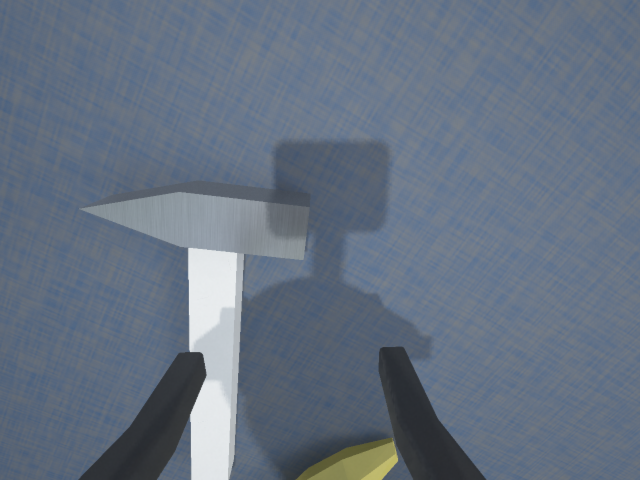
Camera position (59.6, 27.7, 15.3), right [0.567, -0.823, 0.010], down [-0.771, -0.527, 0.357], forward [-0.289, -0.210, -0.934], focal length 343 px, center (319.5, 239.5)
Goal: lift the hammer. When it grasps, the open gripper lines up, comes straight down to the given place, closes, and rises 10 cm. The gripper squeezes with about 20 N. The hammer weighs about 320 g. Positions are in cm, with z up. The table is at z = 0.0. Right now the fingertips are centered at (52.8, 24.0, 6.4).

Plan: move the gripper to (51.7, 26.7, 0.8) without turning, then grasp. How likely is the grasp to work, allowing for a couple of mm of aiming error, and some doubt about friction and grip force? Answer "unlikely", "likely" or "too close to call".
too close to call

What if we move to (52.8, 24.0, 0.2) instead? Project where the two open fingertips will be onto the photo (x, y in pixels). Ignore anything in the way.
(243, 277) and (358, 274)

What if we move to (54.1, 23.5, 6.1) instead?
(241, 341) and (415, 336)

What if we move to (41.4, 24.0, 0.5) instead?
(142, 426) and (239, 424)

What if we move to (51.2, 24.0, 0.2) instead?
(226, 301) and (337, 298)

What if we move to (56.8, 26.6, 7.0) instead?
(180, 235) and (399, 230)

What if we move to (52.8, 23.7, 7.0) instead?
(207, 384) and (390, 379)
